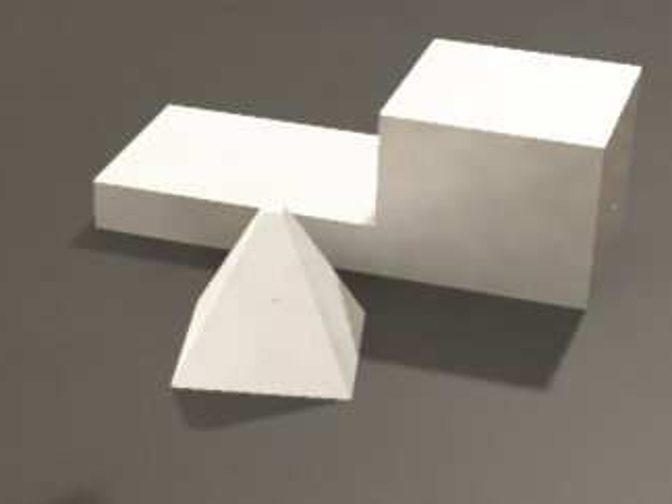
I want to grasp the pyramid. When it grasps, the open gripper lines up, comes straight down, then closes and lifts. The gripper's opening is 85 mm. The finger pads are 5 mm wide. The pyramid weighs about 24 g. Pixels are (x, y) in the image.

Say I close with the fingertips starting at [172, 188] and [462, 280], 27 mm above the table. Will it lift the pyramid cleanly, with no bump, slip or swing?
No.
